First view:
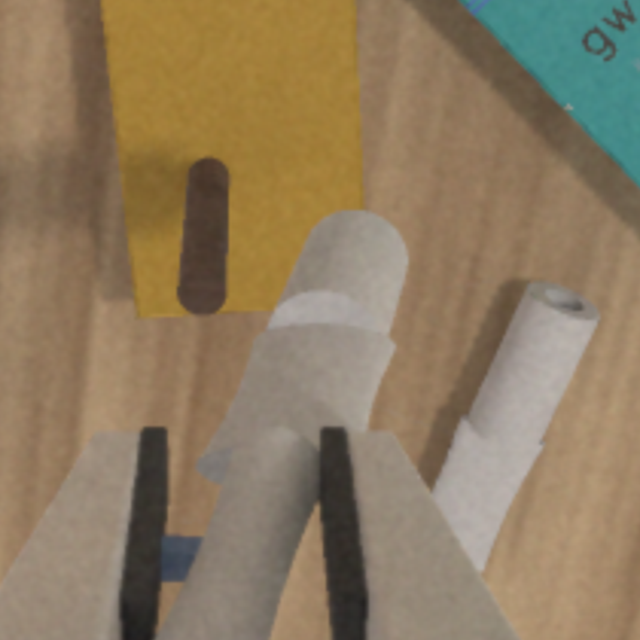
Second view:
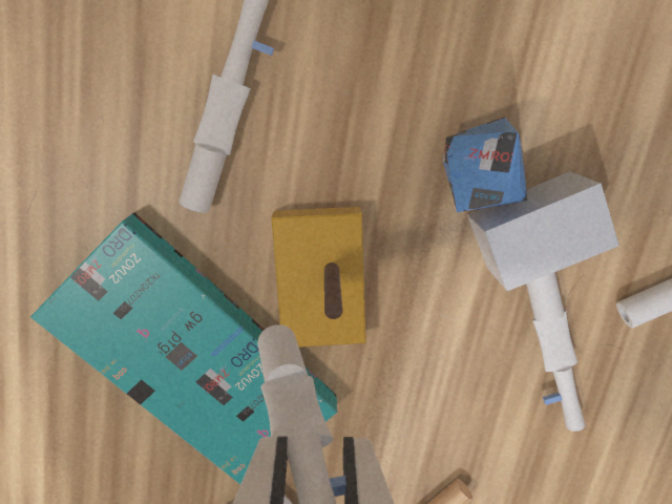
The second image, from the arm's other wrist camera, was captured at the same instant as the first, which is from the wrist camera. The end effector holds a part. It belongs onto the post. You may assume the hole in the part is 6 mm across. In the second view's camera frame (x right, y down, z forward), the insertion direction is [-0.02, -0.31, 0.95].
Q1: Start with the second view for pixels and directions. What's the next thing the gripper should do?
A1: Tilt the part's tail end 12 degrees left, pivoting on its leading end. Shift the part 16 mm right and 8 mm to the near side. Then slide it straight on.
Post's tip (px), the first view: (201, 293)
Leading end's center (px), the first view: (355, 257)
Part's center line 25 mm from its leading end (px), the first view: (318, 359)
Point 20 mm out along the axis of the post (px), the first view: (197, 378)
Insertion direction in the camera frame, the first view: [0.00, -0.43, 0.90]
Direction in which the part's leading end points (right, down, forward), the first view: [0.20, -0.39, 0.90]
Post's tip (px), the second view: (333, 310)
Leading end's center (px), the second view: (276, 341)
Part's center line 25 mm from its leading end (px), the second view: (289, 389)
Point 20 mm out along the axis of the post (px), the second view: (335, 341)
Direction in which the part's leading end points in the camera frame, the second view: [-0.22, -0.33, 0.92]
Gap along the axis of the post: 6 mm
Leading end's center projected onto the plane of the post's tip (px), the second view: (278, 331)
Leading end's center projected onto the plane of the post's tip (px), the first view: (352, 234)
